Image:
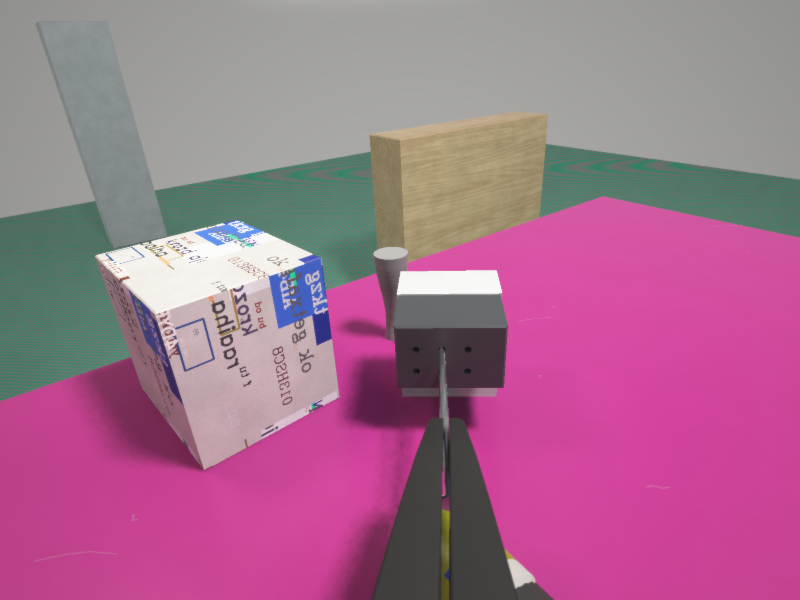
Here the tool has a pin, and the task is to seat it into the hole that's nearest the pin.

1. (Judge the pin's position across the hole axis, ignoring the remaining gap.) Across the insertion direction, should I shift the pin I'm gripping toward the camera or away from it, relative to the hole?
I should shift it away from the camera.

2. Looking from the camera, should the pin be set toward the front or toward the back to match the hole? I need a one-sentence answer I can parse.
It should be set toward the back.

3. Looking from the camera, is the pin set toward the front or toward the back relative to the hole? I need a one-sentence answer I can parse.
It is set toward the front.
